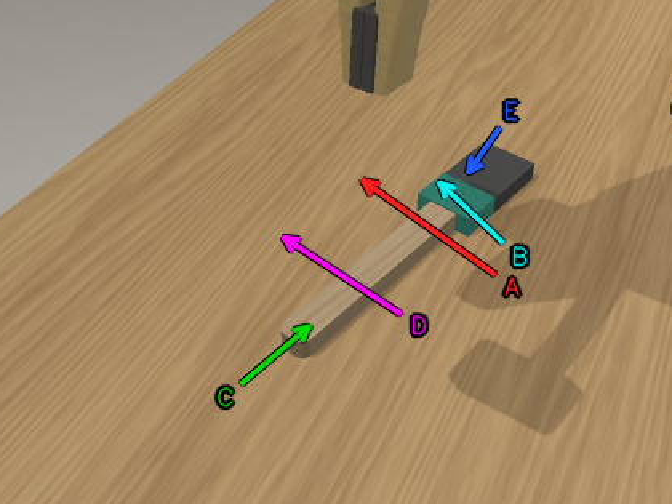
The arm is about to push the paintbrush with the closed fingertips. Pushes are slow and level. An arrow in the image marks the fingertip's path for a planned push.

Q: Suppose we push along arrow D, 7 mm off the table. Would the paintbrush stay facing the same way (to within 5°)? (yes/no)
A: no
